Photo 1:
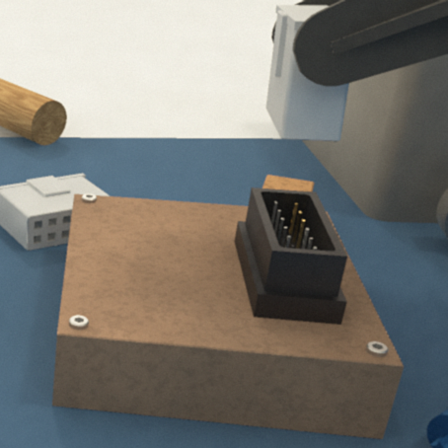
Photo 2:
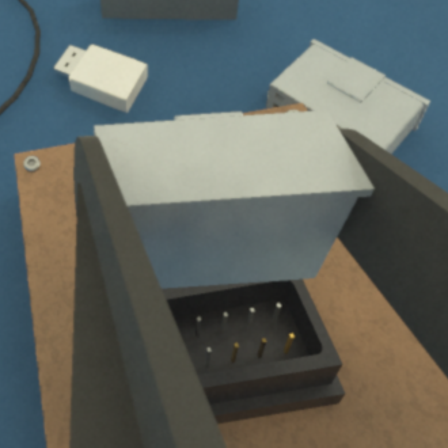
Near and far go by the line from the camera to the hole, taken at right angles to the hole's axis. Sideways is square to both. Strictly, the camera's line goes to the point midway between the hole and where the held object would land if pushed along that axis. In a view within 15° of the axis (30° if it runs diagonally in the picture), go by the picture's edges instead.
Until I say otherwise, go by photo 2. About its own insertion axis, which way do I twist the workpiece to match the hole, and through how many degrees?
Counterclockwise, through 3.1 degrees.
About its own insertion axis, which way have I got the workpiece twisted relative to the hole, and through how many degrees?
Clockwise, through 3.1 degrees.
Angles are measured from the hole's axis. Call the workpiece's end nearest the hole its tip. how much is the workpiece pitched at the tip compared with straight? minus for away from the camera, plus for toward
+4.4°
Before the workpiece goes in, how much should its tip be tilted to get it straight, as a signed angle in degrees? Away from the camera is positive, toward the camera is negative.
+4.4°
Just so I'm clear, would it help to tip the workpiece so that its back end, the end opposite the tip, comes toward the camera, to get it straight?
Yes
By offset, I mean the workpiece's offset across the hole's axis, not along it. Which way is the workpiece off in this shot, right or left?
It's off to the left.
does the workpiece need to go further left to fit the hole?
no
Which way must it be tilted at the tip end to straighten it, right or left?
right
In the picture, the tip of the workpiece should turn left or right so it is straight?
right
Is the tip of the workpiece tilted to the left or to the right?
The tip is tilted to the left.
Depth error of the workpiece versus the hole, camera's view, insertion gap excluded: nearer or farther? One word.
farther
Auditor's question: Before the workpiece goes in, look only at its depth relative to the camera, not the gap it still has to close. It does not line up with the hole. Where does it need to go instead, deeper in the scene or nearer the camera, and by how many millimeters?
Nearer the camera, 2.6 mm
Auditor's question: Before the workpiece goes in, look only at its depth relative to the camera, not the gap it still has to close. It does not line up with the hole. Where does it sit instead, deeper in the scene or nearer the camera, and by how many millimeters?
Deeper in the scene, 2.6 mm
